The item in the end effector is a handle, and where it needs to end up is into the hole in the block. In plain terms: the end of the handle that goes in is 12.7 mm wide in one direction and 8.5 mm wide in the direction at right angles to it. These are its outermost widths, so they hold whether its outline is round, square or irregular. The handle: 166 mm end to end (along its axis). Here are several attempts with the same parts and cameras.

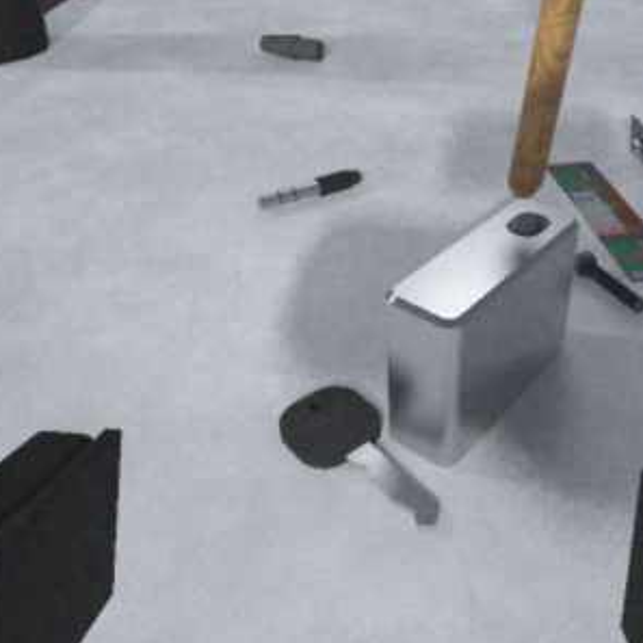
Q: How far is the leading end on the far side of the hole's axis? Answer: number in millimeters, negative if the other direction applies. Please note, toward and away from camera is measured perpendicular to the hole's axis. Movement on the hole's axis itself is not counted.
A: -2
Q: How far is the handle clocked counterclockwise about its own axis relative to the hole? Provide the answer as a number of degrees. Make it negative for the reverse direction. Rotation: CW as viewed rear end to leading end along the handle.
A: -5
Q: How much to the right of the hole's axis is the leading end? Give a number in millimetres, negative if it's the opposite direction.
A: -2
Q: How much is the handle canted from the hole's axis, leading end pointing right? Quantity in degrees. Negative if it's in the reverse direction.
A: -6
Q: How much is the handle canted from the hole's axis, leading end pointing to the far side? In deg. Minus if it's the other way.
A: -2
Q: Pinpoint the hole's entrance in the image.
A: (528, 224)

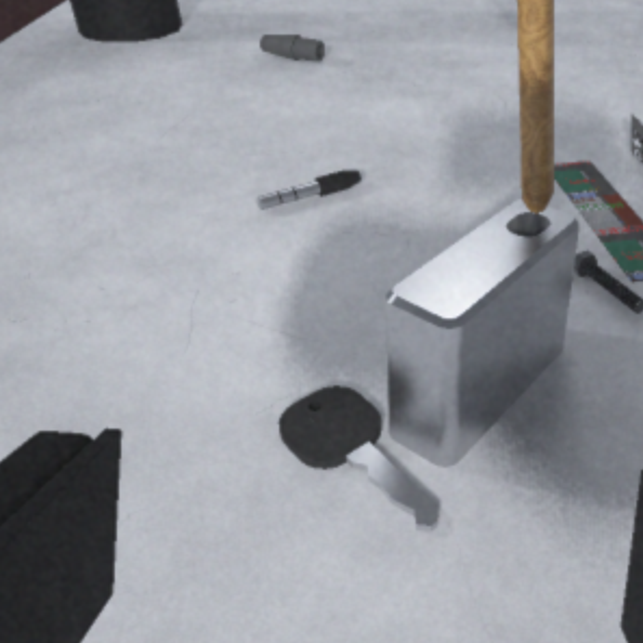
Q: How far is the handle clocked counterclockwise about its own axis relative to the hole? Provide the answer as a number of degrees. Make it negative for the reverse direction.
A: 13
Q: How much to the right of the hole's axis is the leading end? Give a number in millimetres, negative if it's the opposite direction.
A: 2
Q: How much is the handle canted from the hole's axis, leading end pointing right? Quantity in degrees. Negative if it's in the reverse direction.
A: 6
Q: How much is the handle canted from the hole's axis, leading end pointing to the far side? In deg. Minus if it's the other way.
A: -3
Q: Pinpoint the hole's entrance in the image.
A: (528, 224)

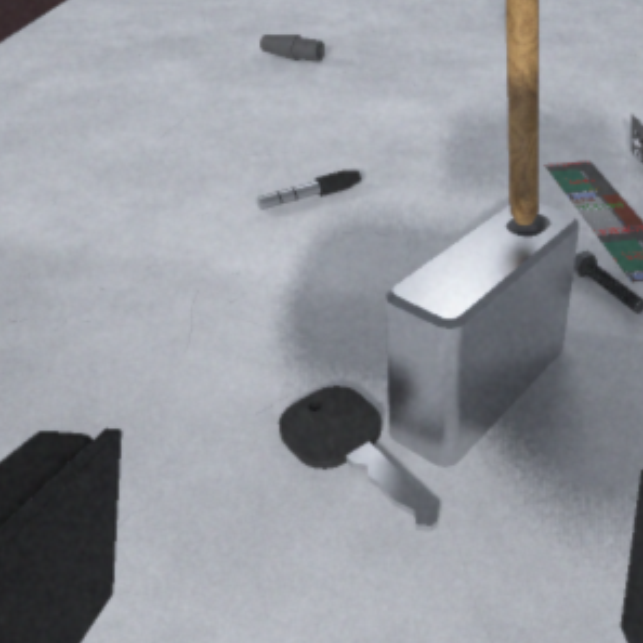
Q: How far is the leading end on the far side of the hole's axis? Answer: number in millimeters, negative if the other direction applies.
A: -8
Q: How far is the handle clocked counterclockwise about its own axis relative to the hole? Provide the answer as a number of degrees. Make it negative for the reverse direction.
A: 31
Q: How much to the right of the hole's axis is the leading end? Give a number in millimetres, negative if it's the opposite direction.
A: -1
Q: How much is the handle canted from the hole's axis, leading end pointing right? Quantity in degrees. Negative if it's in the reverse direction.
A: 5
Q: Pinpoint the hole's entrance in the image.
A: (528, 224)

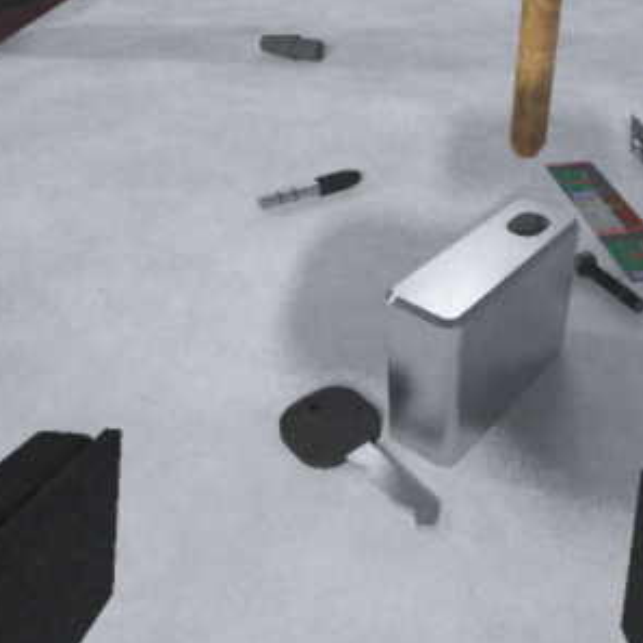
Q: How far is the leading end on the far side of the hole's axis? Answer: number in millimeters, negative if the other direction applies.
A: -4
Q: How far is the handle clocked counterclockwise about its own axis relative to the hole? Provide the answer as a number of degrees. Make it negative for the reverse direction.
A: -1
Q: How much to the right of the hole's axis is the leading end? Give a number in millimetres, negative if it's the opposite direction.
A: -2
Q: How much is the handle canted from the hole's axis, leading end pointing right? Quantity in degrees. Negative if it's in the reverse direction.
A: -1
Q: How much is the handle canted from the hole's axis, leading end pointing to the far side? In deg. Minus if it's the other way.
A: -10
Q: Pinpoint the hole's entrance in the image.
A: (528, 224)

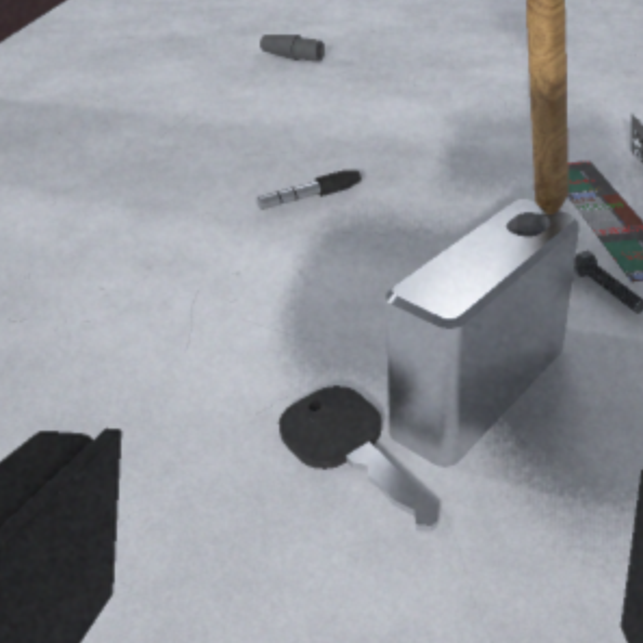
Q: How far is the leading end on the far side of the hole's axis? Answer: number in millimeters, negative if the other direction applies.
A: 11
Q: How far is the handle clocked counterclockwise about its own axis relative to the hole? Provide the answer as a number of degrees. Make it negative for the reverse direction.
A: -1
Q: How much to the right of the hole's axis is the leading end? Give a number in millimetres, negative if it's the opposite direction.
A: 7
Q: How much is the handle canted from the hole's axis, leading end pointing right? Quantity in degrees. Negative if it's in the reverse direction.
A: 7
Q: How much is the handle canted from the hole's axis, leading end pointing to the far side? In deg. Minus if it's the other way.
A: 6
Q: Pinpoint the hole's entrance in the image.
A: (528, 224)

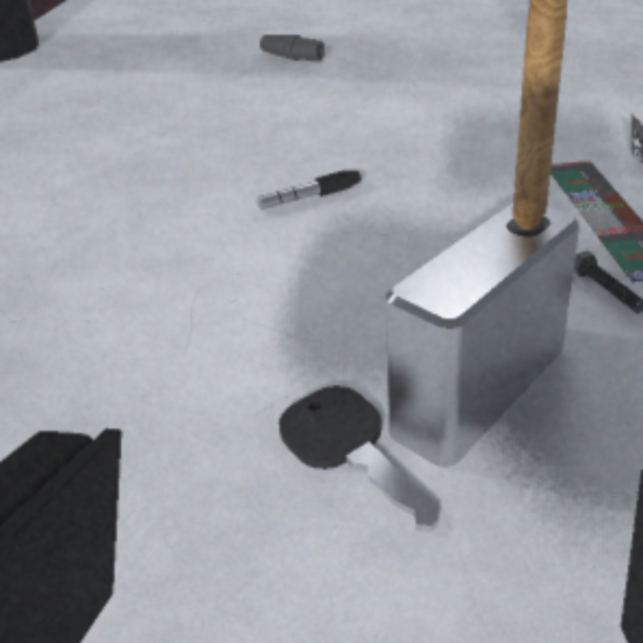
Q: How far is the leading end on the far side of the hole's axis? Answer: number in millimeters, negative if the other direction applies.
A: 0
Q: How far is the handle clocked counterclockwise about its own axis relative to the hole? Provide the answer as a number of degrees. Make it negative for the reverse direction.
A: 0
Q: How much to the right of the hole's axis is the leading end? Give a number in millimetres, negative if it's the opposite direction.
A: 0
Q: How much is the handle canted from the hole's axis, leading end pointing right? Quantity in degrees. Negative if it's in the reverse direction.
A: 0
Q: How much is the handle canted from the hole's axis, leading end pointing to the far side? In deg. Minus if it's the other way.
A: 0
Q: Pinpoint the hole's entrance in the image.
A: (528, 224)

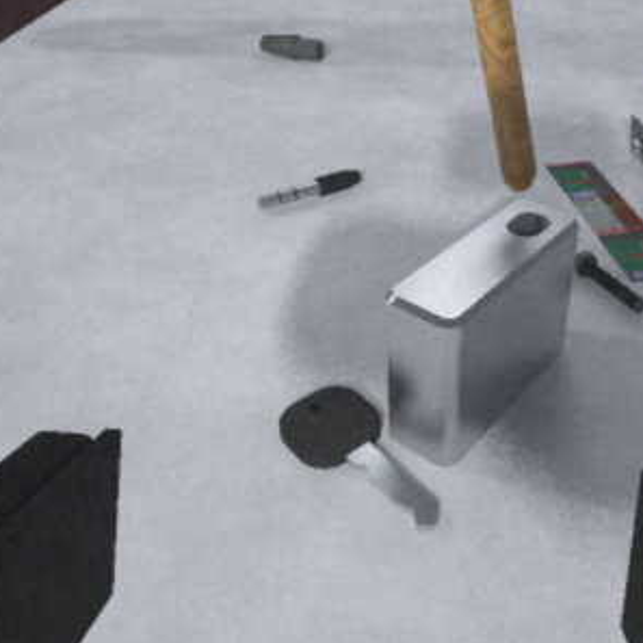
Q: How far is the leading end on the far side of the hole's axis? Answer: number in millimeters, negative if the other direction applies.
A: 3
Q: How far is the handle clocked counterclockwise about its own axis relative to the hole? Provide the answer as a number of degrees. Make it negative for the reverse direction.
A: 0
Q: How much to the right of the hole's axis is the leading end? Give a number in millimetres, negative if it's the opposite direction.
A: -3
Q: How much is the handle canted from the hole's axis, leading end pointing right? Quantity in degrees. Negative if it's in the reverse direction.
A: 14
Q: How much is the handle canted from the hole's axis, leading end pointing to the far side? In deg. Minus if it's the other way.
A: -8
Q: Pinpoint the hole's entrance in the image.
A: (528, 224)

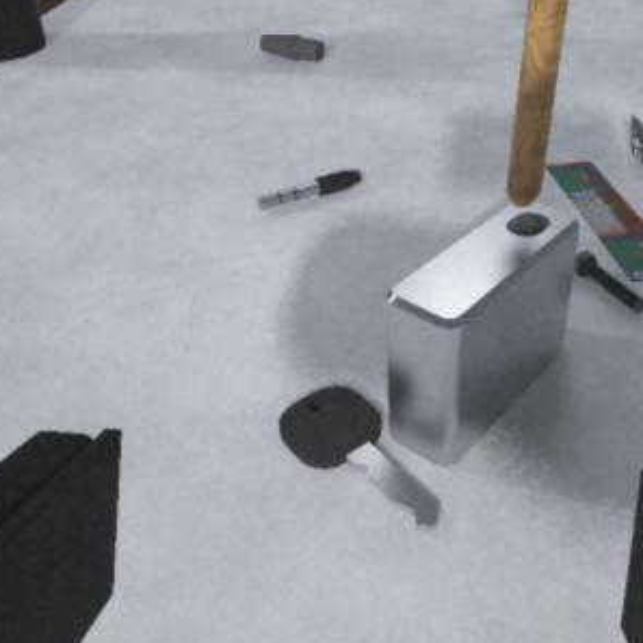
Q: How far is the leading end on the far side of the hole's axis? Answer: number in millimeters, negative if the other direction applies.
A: -5
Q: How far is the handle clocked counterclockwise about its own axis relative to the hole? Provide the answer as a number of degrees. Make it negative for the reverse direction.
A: 0
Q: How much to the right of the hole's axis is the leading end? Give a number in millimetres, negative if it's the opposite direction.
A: -2
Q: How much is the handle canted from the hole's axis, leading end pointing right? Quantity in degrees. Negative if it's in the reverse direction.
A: -2
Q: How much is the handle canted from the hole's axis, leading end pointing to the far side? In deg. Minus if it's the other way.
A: -4
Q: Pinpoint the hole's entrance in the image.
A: (528, 224)
